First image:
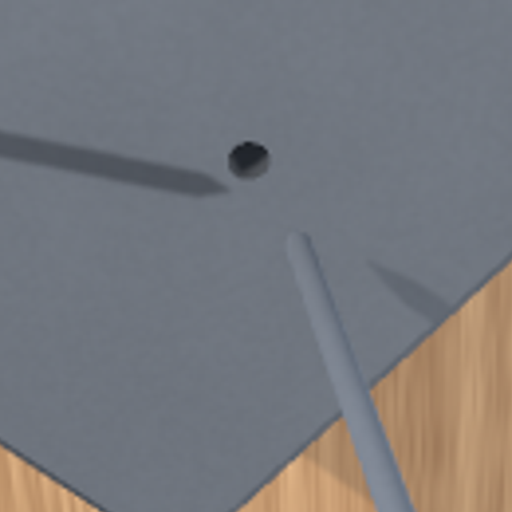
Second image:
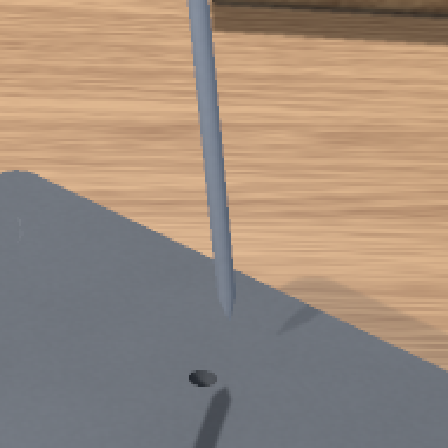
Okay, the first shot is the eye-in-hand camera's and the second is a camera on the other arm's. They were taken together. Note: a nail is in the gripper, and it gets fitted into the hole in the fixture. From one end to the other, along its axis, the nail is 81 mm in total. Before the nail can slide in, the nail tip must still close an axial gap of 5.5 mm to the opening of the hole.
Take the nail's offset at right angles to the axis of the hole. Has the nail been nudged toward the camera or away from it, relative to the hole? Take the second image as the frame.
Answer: Away from it

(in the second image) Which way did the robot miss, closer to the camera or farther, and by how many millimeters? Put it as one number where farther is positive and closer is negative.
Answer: +3.1 mm

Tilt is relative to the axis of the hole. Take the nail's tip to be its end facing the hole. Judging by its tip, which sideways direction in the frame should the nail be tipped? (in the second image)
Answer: Left

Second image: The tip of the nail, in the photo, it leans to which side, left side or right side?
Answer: right

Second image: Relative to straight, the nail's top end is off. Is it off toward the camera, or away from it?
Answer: away

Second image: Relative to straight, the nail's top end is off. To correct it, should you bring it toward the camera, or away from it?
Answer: toward
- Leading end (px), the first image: (293, 230)
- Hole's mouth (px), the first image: (248, 161)
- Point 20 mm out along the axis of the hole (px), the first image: (263, 317)
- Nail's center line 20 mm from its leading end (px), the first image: (336, 348)
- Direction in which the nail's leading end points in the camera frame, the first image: [-0.07, -0.50, 0.86]
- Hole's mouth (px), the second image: (202, 378)
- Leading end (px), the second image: (229, 319)
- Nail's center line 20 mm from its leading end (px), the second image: (211, 138)
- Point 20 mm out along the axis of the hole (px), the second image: (219, 207)
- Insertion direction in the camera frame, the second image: [-0.04, 0.80, 0.60]
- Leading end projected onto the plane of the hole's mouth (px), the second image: (224, 363)
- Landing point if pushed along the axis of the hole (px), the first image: (288, 190)

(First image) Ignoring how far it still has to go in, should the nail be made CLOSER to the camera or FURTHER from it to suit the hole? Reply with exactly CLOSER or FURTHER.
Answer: CLOSER
